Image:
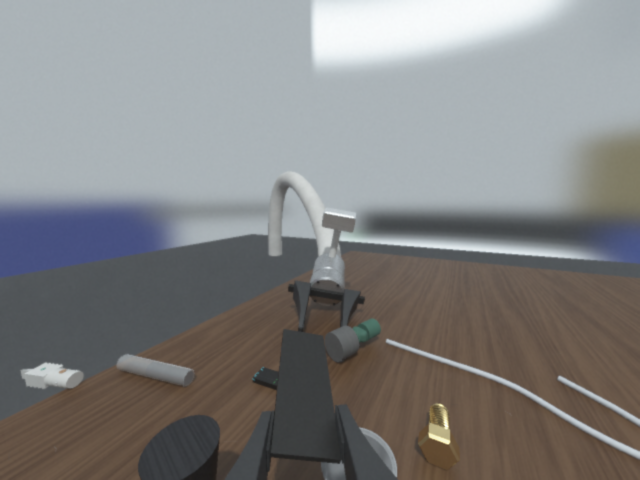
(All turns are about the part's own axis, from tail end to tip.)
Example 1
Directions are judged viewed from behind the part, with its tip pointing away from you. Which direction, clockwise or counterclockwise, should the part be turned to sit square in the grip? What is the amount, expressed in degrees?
counterclockwise, 15°
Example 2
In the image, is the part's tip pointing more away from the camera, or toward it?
away
